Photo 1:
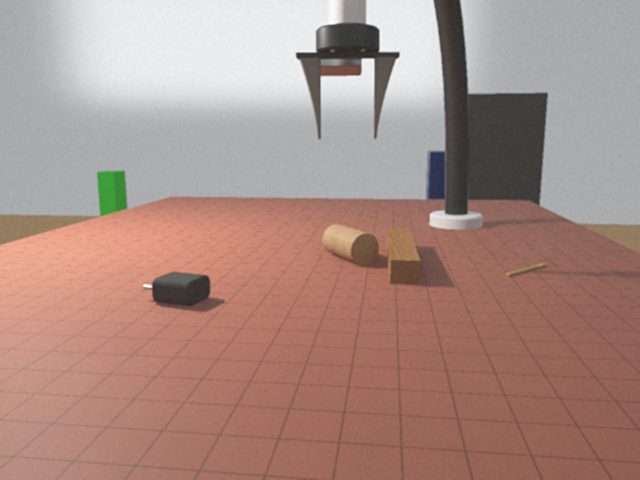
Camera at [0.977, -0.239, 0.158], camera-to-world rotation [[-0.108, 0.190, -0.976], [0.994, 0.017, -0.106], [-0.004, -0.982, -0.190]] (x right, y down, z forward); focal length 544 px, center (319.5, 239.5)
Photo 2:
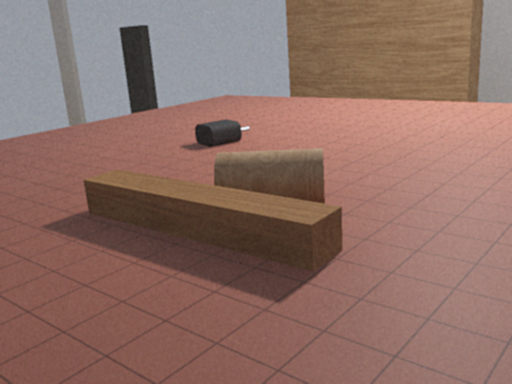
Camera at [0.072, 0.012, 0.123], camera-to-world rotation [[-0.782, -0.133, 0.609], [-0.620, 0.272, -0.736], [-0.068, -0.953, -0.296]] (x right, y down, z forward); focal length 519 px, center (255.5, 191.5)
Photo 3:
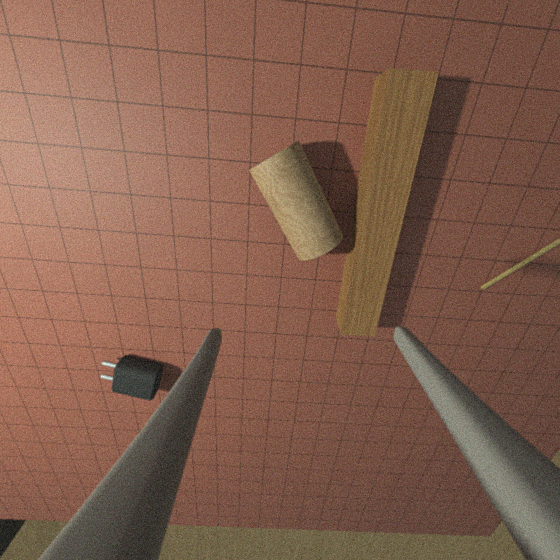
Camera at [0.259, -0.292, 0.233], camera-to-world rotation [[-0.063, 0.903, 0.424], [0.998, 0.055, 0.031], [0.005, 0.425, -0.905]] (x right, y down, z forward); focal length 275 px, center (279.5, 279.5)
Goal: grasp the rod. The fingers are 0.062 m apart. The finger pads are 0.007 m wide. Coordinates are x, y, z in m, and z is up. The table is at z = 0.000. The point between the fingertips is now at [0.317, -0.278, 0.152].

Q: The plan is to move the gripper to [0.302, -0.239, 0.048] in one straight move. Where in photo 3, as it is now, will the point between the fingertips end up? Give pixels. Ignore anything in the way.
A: [352, 225]

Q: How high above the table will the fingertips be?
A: 0.048 m

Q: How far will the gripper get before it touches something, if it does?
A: All the way
